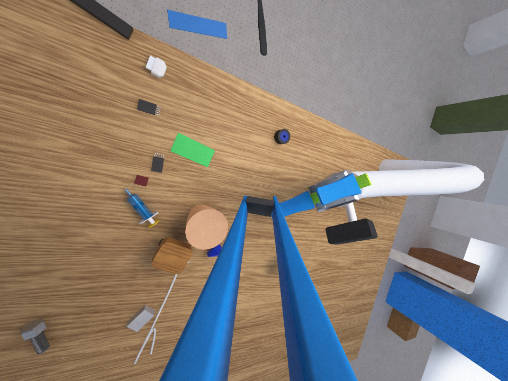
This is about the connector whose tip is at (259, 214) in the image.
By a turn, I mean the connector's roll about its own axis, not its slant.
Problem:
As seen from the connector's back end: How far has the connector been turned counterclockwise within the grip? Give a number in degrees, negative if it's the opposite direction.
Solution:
-9

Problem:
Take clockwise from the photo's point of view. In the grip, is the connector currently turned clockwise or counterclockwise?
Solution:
clockwise

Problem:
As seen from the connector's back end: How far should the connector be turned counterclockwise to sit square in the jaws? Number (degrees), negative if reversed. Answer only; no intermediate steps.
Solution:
9

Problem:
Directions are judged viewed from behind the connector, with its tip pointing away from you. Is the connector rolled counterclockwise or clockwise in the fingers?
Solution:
clockwise
